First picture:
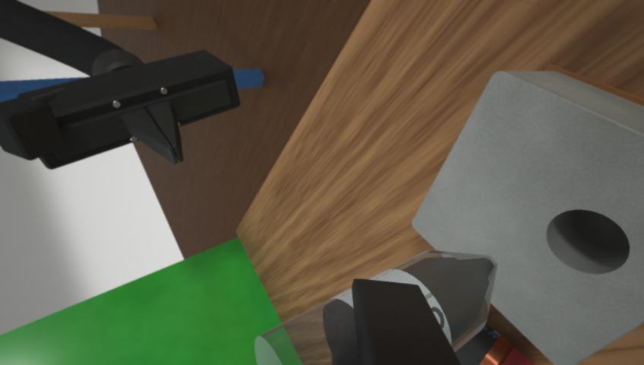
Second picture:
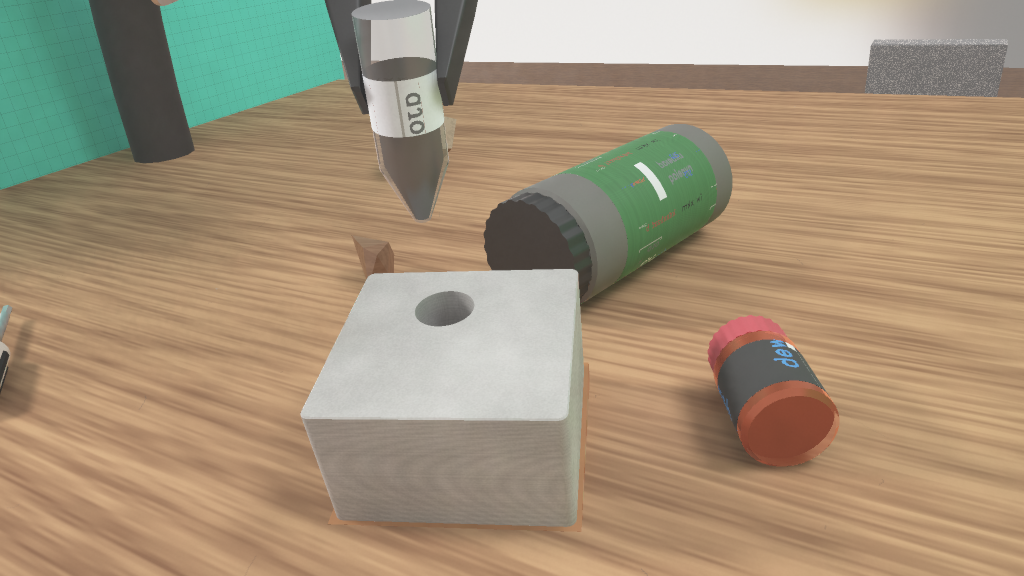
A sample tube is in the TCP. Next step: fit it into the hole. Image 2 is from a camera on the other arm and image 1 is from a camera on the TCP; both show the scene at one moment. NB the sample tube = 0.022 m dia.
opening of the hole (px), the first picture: (584, 241)
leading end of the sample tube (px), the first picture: (487, 264)
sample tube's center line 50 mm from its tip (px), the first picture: (352, 352)
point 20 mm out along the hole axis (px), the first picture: (560, 261)
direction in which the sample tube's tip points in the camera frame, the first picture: [0.83, -0.22, 0.52]
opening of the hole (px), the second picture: (444, 308)
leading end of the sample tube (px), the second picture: (422, 218)
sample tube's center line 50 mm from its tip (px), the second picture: (400, 67)
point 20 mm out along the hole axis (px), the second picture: (436, 263)
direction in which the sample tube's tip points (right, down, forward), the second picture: [0.06, 0.82, 0.56]
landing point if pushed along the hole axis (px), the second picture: (443, 325)
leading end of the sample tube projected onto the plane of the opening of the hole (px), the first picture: (551, 223)

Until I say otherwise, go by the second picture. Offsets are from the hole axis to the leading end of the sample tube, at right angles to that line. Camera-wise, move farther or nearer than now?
Farther

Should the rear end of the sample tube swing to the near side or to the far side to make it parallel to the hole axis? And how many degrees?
far side, 1°

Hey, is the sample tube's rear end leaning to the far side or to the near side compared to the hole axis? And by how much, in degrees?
near side, 1°

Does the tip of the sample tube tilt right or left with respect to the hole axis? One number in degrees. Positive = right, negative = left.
-2

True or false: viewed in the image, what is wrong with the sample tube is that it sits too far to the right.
False

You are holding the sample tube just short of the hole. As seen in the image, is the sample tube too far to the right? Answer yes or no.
No

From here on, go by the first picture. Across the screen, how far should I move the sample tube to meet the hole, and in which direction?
10.3 mm to the right

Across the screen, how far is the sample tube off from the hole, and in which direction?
10.3 mm to the left
